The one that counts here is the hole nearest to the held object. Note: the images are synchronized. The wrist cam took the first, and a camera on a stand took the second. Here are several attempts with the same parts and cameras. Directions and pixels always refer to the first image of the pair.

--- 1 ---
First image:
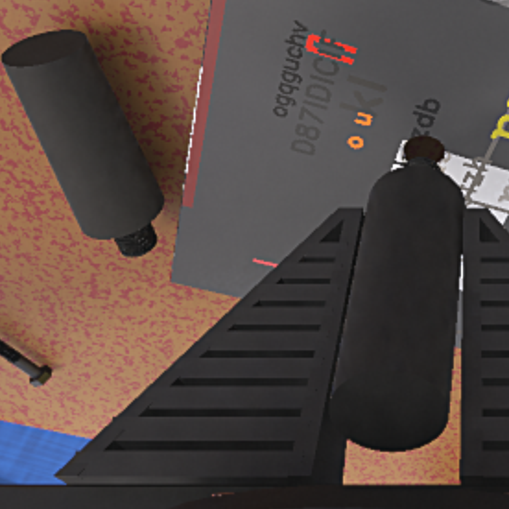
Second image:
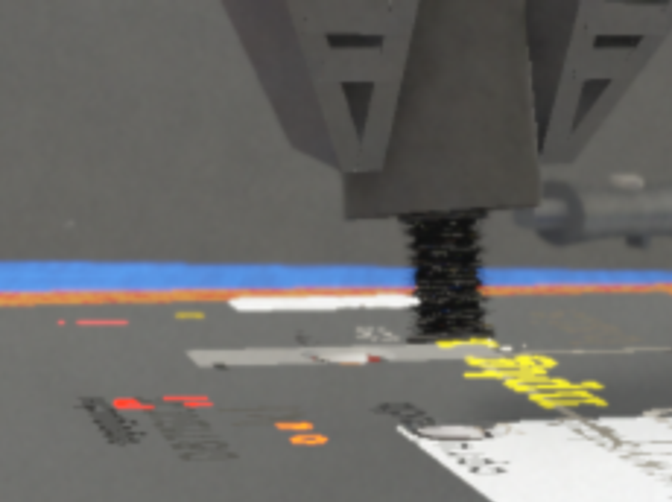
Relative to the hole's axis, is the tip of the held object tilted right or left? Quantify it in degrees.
Right, 1°
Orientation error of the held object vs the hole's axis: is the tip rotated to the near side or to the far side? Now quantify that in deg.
Far side, 9°
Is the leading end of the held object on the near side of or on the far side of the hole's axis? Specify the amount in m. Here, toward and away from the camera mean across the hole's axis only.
Near side, 0.002 m
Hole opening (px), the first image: [423, 154]
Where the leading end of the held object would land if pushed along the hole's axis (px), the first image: [424, 149]

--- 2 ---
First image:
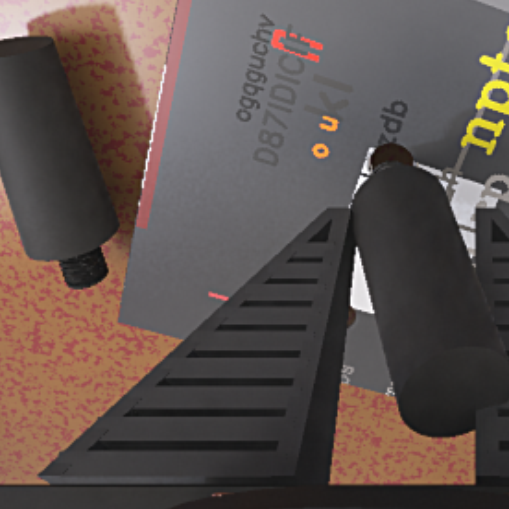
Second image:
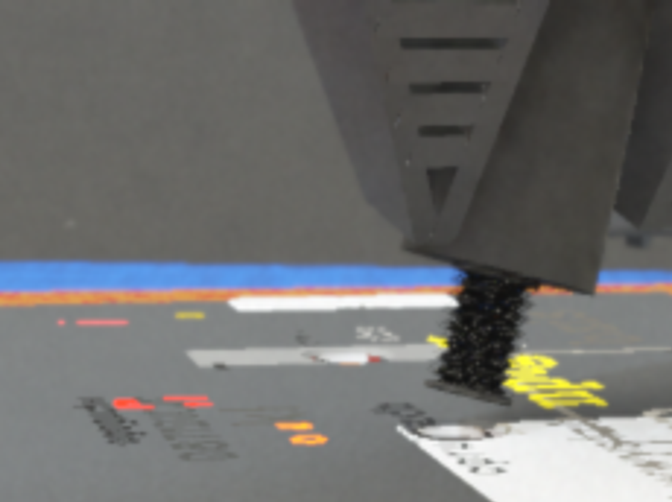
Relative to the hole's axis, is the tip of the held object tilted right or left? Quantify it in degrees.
Left, 15°
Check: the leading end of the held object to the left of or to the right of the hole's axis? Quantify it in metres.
0.000 m
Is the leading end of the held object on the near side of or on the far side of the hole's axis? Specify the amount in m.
Far side, 0.002 m
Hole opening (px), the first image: [391, 164]
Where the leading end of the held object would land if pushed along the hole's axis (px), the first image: [391, 171]

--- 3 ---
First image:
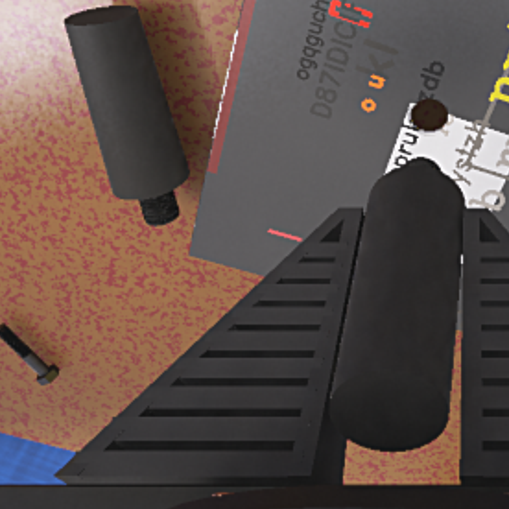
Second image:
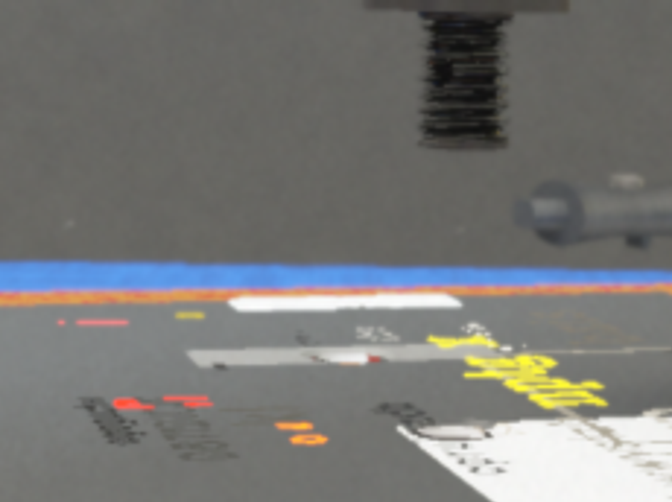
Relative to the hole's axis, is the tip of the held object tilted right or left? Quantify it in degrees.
0°
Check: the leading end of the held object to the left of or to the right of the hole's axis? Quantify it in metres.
0.000 m
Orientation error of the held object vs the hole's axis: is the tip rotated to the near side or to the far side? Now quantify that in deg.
0°
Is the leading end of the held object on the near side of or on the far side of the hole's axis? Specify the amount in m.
0.000 m
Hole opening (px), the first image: [429, 117]
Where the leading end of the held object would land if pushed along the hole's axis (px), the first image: [429, 117]
